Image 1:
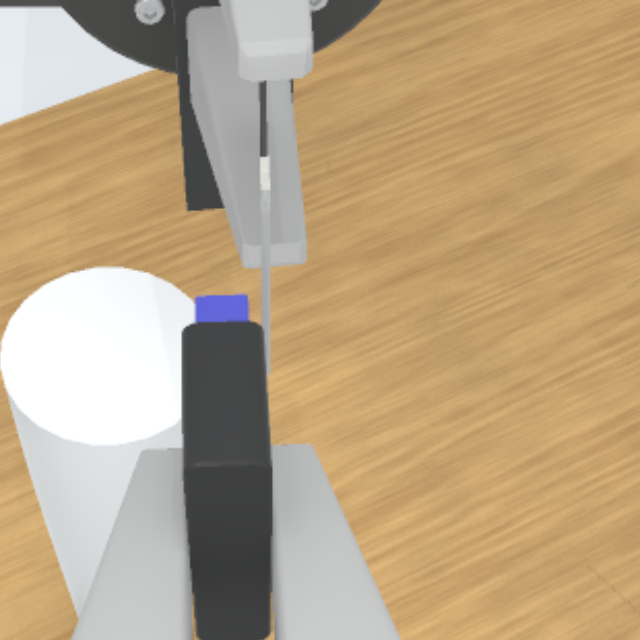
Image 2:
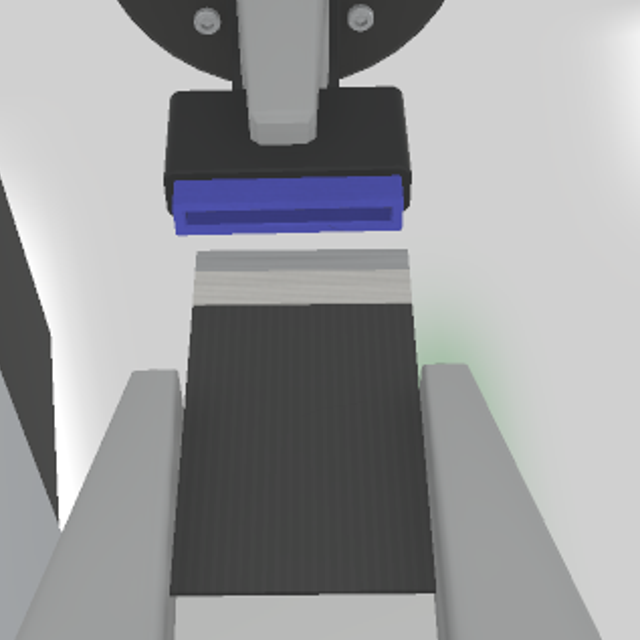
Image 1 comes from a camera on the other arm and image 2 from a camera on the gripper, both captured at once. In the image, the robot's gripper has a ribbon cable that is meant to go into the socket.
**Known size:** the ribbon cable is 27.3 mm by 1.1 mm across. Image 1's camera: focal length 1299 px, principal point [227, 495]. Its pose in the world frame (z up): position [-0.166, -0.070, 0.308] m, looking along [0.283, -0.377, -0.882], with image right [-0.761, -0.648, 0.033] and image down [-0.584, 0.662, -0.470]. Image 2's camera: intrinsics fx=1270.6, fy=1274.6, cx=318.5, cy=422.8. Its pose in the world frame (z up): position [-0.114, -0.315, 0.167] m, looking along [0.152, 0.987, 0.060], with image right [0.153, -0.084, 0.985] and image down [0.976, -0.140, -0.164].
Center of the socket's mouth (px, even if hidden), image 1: [224, 392]
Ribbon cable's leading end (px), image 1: [266, 299]
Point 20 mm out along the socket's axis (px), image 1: [220, 271]
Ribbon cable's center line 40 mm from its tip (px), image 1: [262, 97]
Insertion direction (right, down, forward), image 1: [0.03, 0.81, -0.59]
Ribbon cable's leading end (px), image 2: [302, 252]
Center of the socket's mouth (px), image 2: [288, 217]
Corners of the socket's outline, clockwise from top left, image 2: [185, 213], [391, 208], [390, 221], [186, 226]
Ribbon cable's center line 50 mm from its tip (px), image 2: [302, 573]
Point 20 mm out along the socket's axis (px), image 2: [290, 321]
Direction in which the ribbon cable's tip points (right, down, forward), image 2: [-0.01, -0.75, 0.66]
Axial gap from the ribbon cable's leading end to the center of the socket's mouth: 13 mm
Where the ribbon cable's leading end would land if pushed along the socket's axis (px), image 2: [300, 186]
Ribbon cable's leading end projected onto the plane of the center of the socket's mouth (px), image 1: [271, 380]
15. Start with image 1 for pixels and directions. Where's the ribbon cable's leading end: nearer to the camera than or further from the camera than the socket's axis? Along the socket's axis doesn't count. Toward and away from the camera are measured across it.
Nearer
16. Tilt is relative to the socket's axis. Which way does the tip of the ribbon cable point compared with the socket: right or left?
Left
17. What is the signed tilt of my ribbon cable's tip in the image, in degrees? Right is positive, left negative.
-2°
